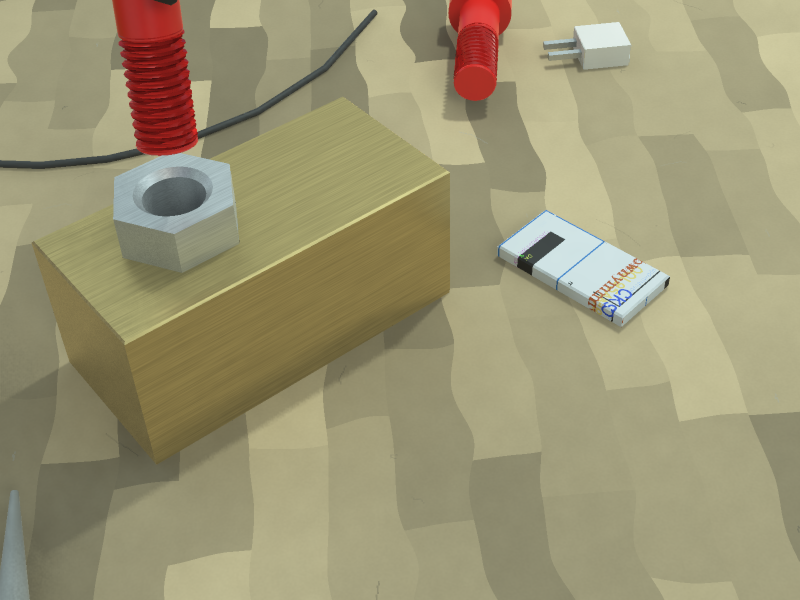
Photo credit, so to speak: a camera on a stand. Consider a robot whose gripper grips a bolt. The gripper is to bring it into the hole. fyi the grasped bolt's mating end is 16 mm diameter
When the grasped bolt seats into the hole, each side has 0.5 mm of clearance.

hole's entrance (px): (172, 190)
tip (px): (167, 144)
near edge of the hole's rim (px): (176, 210)
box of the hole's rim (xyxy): [140, 171, 205, 211]
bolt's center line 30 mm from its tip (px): (150, 26)
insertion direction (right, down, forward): [0.03, 0.72, 0.69]
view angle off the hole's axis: 53°
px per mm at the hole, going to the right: 3.9
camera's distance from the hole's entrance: 31.8 cm
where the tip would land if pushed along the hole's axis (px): (178, 198)
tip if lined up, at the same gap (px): (162, 137)

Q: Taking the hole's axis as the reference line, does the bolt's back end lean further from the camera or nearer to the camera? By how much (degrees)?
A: further, 15°

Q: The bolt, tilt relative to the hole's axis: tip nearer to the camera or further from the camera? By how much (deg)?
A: nearer, 15°

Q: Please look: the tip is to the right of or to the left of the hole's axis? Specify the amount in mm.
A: right, 1.0 mm

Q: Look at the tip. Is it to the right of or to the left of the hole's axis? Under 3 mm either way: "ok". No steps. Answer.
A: ok

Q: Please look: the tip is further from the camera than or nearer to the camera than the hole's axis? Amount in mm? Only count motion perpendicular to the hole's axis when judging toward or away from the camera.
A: nearer, 3.6 mm

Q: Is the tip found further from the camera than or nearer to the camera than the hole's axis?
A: nearer
